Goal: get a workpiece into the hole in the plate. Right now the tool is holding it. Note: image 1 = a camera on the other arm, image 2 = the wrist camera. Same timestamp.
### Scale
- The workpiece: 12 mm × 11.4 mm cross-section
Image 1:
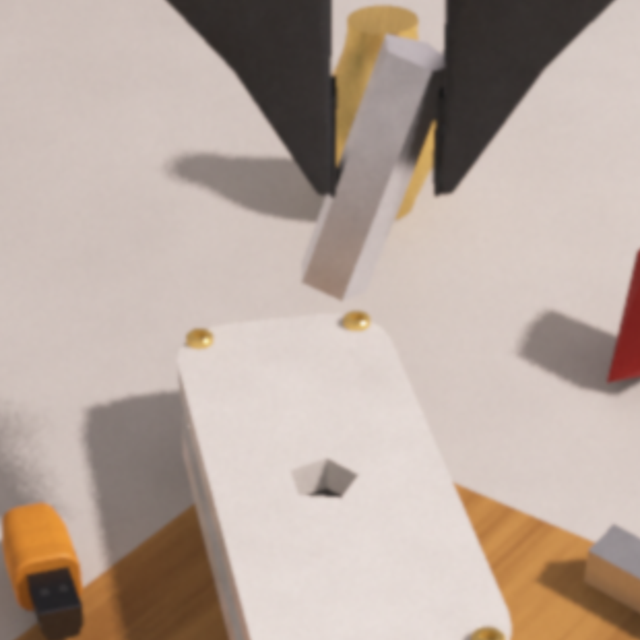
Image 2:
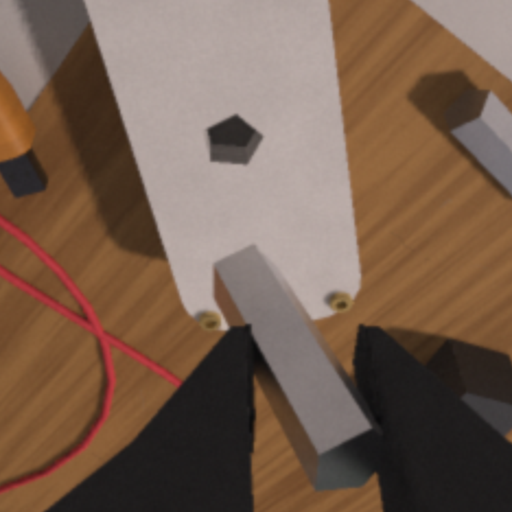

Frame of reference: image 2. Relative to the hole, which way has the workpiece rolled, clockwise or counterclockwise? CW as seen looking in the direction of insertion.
Clockwise
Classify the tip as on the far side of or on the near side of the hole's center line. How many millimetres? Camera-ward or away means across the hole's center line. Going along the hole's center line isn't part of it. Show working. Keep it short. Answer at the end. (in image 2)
Image 2: tip at [242, 274], hole at [232, 141]
Image 1: tip at [330, 281], hole at [323, 479]
Let g be the gap along the axis, d the offset away from image 2's camera, and s the offset to the right in image 2
s ≈ 1.0 mm
In image 2 it looks 22.0 mm out along the axis: 0.55 g + 0.84 d = 22.0
In image 1 it looks 33.1 mm out along the axis: 0.81 g - 0.59 d + 0.03 s = 33.1
Solving: g = 40.6 mm, d = -0.4 mm
=> Near side, 0.4 mm
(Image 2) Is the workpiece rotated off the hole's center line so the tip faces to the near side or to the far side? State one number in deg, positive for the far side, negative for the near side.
3
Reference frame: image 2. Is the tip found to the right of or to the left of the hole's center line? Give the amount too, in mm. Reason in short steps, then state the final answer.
Tip at [242, 274], hole at [232, 141]
Gap along the axis ≈ 40.7 mm
Pushed straight in, it lands at [237, 140]
Its miss has a component of 5.0 px right
Scale that way ≈ 4.86 px/mm
Offset = 5.0 / 4.86 = 1.0 mm
=> Right, 1.0 mm
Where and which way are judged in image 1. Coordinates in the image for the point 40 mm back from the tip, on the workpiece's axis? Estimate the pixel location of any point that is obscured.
[416, 57]
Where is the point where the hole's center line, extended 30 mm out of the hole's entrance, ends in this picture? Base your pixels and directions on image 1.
[324, 337]
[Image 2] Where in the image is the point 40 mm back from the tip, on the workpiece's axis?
[350, 457]
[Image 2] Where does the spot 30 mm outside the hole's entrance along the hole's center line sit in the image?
[234, 234]
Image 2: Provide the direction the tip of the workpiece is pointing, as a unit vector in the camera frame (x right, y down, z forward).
[-0.32, -0.57, 0.76]
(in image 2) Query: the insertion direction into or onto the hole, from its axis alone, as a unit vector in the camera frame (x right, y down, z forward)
[0.00, -0.65, 0.76]
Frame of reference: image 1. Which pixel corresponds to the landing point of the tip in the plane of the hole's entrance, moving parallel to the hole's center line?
[328, 478]
